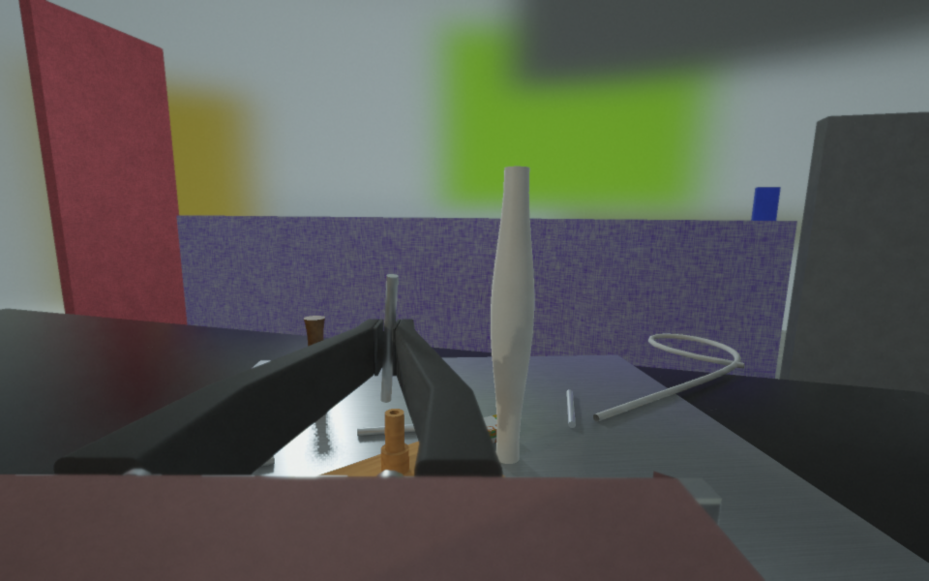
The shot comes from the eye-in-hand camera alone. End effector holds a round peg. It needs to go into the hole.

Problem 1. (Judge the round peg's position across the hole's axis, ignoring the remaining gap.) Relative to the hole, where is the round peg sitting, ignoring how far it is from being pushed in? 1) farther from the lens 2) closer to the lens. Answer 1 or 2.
2

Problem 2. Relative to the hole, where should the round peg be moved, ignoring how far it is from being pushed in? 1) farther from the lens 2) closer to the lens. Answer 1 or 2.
1

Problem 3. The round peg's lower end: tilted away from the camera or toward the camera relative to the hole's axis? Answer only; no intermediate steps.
away

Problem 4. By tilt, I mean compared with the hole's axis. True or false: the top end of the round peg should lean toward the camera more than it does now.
False

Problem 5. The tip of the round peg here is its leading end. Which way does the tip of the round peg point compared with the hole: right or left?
Left

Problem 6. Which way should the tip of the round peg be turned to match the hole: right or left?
Right
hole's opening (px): [394, 412]
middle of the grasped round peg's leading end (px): [386, 399]
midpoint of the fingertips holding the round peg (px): [390, 341]
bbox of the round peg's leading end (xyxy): [380, 396, 391, 402]
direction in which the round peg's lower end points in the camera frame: [-0.10, 0.94, 0.33]
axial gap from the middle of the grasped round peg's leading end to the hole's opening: 14.4 mm
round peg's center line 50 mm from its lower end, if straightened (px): [383, 276]
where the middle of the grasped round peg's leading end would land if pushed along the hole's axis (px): [386, 433]
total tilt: 10.8°
